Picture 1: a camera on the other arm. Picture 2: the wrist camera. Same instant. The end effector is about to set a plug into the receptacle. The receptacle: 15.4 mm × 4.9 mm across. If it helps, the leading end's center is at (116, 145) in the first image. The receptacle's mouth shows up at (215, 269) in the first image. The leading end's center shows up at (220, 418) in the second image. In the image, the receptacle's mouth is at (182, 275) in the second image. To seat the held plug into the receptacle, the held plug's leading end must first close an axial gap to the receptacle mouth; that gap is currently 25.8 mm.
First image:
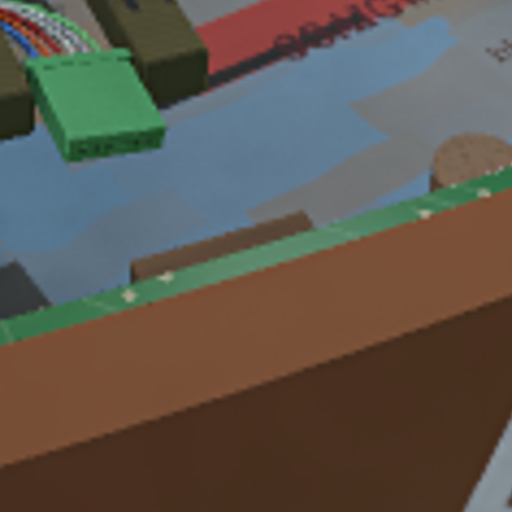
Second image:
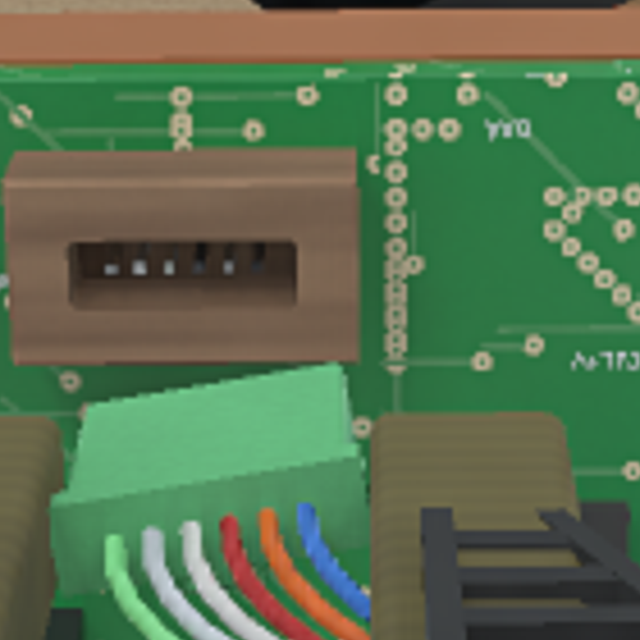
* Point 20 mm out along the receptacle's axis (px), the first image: (156, 165)
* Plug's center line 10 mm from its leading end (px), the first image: (91, 98)
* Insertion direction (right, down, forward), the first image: [0.49, 0.54, -0.69]
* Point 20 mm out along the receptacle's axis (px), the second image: (163, 380)
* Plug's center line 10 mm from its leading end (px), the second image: (214, 479)
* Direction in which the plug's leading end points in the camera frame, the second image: [-0.02, -0.31, 0.95]
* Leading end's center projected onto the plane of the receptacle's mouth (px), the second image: (237, 277)
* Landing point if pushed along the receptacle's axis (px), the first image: (188, 277)
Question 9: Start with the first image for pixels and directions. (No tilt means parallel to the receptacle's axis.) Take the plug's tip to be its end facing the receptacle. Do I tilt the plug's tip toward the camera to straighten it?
Yes.
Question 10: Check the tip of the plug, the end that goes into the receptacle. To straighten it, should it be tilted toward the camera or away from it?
Toward the camera
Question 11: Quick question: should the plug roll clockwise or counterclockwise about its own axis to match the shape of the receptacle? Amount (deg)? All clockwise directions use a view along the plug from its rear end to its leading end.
9° clockwise
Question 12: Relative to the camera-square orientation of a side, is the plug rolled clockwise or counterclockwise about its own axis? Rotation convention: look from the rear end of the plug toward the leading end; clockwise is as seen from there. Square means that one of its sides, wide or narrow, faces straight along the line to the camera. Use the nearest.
Counterclockwise
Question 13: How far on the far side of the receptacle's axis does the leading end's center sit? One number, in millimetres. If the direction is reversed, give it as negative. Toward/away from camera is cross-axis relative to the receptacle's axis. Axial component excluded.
-1
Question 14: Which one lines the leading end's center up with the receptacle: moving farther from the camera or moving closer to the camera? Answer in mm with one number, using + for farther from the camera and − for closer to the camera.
1
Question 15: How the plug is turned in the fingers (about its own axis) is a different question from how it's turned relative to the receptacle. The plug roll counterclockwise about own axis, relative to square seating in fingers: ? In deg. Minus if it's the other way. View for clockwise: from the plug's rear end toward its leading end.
9
